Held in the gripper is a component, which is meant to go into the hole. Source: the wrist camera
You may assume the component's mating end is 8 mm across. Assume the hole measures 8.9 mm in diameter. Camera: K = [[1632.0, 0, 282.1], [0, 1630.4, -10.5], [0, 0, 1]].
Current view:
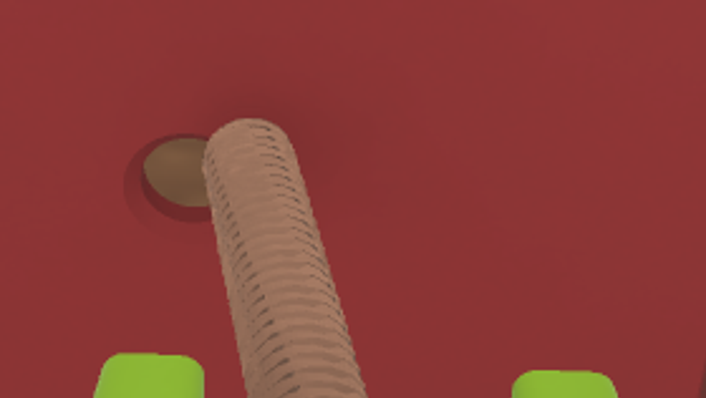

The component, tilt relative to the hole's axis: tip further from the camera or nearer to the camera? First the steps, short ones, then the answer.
Tip at [247, 156]
30 mm back along its center line: [301, 372]
If it were straight, that would be at [217, 393]
The difference has a component of 27.1 px nearer to the camera
At about 11.31 px/mm, that's 27.1 / 11.31 = 2.4 mm
Its back end leans asin(2.4 / 30) = 5° that way, so its tip points further from the camera
Answer: Further

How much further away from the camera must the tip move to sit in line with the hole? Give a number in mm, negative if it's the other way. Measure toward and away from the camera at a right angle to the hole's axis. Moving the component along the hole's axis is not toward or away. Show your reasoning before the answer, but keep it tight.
Tip at [247, 156], hole at [188, 189]
Gap along the axis ≈ 0.9 mm
Pushed straight in, it lands at [248, 150]
Its miss has a component of 47.6 px nearer to the camera
Scale that way ≈ 9.67 px/mm
Offset = 47.6 / 9.67 = 4.9 mm
Answer: 4.9

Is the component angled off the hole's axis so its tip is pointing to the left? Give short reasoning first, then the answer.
Tip at [247, 156]
30 mm back along its center line: [301, 372]
If it were straight, that would be at [217, 393]
The difference has a component of 79.5 px to the right
At about 14.51 px/mm, that's 79.5 / 14.51 = 5.5 mm
Its back end leans asin(5.5 / 30) = 11° that way, so its tip points to the left
Answer: Yes
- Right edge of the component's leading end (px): [291, 159]
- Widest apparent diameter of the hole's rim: 102 px
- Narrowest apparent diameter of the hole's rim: 84 px
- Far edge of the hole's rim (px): [182, 230]
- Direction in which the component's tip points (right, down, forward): [-0.14, -0.40, 0.90]
